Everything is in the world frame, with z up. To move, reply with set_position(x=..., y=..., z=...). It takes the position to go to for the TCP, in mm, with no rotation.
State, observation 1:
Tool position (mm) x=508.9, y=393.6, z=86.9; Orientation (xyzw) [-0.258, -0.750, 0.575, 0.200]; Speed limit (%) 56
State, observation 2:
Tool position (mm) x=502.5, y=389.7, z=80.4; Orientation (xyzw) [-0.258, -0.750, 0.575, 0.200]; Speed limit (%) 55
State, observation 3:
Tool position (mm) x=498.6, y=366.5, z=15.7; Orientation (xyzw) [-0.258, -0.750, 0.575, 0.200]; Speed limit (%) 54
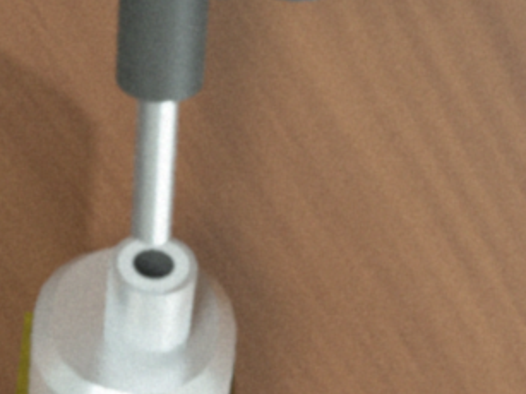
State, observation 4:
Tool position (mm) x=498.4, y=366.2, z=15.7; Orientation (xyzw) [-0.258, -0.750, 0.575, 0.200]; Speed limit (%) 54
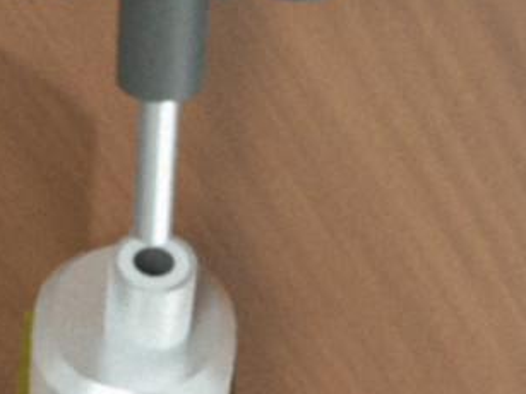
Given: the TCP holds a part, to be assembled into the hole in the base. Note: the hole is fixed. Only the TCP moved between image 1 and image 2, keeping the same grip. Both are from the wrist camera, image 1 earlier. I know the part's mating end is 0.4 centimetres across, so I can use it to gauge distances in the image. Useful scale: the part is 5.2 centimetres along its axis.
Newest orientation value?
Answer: [-0.258, -0.750, 0.575, 0.200]
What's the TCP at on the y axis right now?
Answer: 366.2 mm
